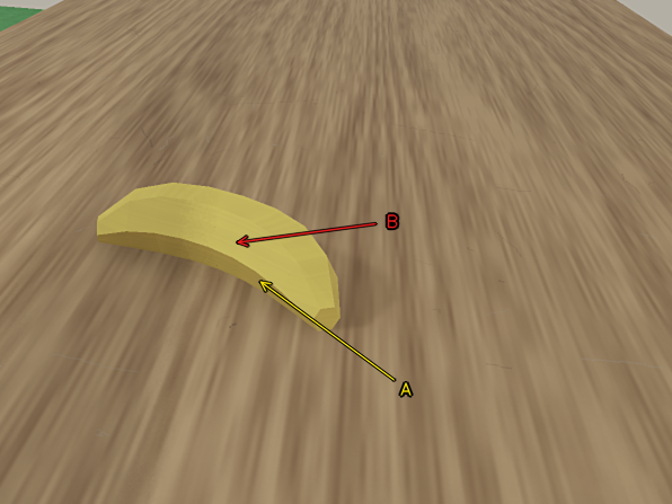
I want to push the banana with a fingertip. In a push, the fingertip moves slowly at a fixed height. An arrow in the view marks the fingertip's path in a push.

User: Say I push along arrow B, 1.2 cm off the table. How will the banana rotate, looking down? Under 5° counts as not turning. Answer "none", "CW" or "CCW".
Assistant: CW
